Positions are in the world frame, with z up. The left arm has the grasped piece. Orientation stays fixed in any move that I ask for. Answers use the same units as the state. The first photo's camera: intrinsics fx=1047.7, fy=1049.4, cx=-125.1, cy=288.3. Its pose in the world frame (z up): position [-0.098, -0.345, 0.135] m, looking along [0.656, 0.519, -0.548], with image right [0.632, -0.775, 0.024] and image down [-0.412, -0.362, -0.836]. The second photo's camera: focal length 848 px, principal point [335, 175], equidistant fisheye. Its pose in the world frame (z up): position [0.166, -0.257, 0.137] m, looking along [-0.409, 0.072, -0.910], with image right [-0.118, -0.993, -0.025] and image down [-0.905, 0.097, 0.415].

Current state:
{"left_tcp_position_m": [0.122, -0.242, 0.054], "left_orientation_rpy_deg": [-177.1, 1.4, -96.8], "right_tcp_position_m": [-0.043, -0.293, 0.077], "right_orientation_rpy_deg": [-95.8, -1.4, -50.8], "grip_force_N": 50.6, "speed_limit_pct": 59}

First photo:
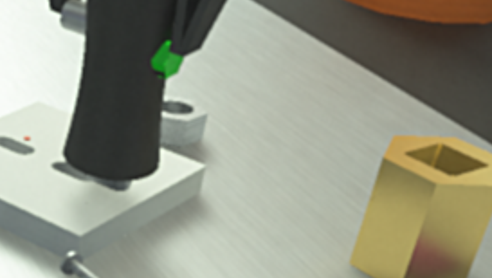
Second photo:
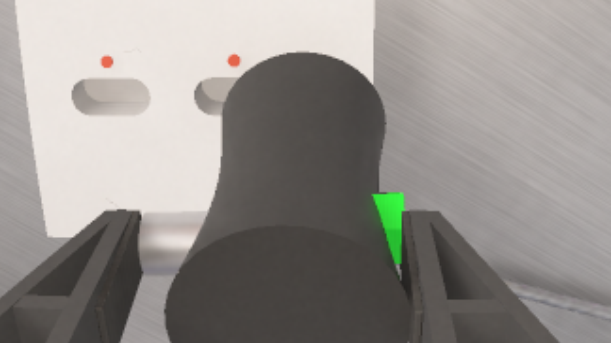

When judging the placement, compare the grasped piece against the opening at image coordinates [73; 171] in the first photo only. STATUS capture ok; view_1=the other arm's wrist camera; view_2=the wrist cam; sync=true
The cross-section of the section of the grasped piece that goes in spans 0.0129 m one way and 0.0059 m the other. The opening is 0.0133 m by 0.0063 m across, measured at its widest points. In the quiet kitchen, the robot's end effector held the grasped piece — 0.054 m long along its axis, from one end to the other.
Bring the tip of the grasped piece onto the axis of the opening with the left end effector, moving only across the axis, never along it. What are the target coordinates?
[0.124, -0.231, 0.054]
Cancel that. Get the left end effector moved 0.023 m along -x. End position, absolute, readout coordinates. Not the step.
[0.099, -0.242, 0.054]
